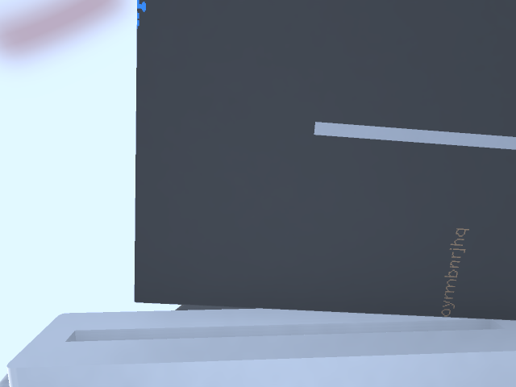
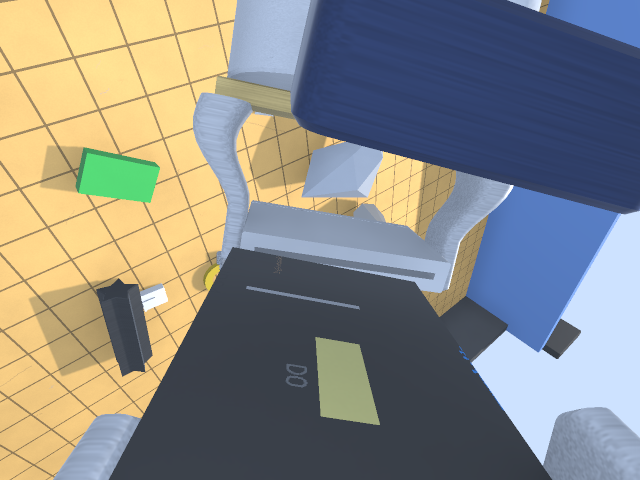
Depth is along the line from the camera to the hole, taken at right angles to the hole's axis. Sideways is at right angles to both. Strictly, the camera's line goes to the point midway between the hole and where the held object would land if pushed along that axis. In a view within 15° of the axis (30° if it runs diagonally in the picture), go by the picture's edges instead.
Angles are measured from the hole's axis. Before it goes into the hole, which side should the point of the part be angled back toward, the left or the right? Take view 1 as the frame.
It should be angled back toward the right.
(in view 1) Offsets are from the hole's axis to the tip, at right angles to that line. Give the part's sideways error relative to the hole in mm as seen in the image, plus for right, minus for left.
+6.2 mm
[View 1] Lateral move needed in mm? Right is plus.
-6.2 mm
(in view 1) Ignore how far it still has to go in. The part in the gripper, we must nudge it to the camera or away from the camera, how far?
To the camera, 2.9 mm.
